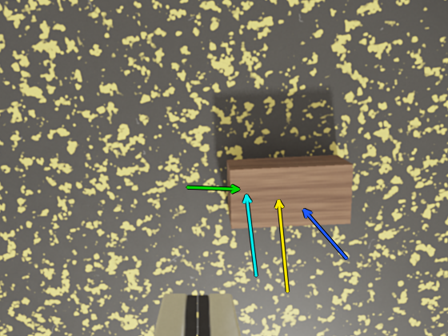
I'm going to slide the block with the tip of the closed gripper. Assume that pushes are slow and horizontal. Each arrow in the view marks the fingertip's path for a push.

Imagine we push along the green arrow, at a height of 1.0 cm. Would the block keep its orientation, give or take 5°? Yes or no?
Yes
